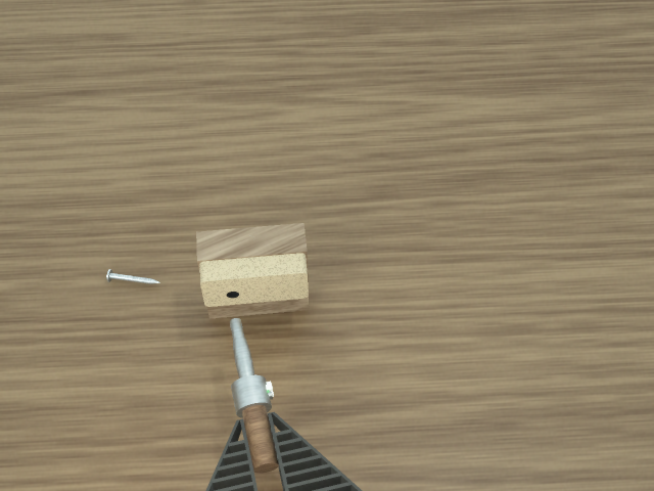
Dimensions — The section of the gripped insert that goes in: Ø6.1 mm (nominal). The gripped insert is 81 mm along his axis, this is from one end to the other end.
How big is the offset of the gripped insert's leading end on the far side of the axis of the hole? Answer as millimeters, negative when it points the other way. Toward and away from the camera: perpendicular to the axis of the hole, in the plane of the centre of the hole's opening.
-4
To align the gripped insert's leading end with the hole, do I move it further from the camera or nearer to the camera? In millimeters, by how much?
further, 4 mm
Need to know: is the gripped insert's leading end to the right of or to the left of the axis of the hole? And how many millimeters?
right, 1 mm
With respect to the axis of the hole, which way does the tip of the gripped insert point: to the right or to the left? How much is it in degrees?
left, 8°
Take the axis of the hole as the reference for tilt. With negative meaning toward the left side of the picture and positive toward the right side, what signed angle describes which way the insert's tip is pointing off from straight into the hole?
-8°
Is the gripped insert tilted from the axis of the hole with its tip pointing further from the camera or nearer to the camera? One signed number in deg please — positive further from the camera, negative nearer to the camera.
-1
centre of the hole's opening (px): (232, 294)
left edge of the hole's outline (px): (226, 295)
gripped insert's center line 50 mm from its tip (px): (253, 408)
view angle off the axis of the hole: 59°
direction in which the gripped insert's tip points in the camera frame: [-0.24, -0.82, 0.52]
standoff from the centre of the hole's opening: 18 mm
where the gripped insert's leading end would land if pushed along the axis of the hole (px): (233, 291)
